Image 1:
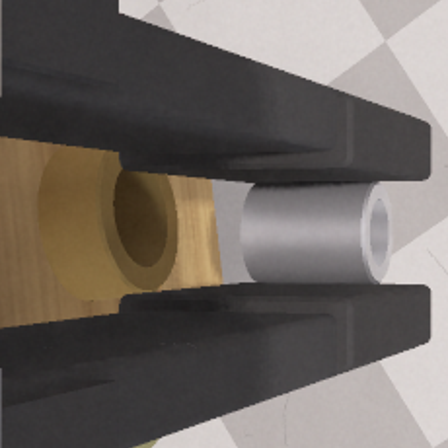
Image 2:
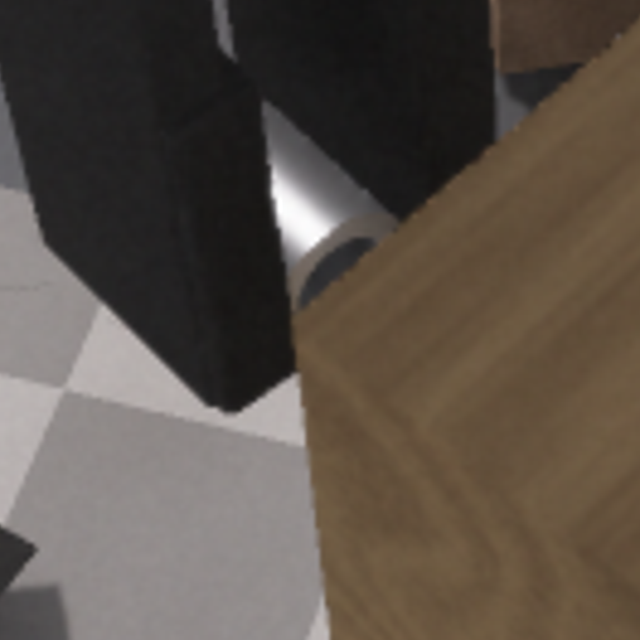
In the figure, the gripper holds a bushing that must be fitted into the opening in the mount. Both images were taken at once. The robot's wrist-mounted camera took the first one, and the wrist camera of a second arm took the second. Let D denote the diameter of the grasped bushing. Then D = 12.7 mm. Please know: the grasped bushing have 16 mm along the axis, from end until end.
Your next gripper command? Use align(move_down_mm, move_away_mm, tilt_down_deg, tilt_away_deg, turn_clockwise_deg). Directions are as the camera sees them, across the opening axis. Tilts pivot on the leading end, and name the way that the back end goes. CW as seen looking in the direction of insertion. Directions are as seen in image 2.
align(-1.0, -10.0, 6, -5, 0)
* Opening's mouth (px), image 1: (141, 214)
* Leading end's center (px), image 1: (260, 232)
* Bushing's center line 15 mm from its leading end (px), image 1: (375, 232)
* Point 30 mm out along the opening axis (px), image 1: (375, 180)
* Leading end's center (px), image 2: (340, 280)
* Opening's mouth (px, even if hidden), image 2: (409, 315)
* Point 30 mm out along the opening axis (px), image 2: (119, 99)
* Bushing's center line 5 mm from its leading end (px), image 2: (299, 242)
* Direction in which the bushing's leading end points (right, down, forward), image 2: [0.64, 0.62, -0.45]
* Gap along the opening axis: 11 mm
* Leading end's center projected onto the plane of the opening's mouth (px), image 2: (447, 360)
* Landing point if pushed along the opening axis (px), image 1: (181, 243)
